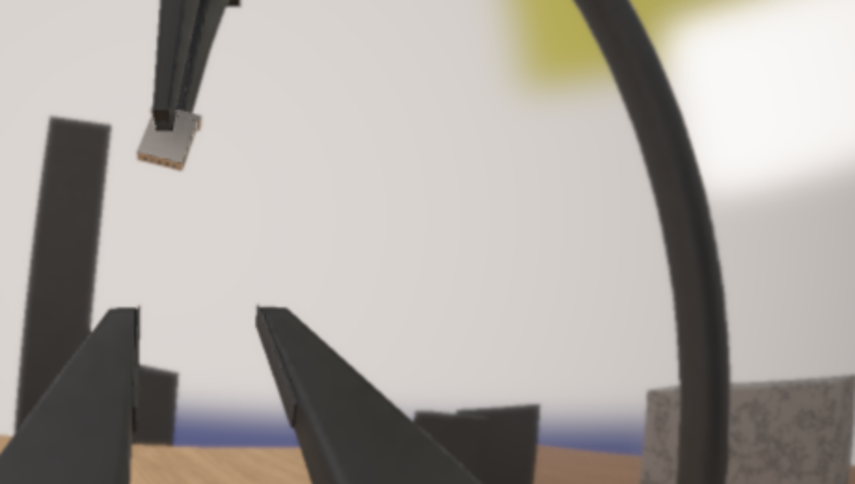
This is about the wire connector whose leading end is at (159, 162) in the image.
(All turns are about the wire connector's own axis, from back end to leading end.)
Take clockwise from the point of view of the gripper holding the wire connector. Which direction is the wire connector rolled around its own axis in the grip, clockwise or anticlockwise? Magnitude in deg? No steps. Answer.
anticlockwise, 9°
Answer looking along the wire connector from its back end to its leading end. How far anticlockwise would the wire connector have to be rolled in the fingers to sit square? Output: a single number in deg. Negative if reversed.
-9
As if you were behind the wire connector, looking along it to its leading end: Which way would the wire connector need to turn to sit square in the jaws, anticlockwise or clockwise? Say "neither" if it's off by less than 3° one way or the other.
clockwise
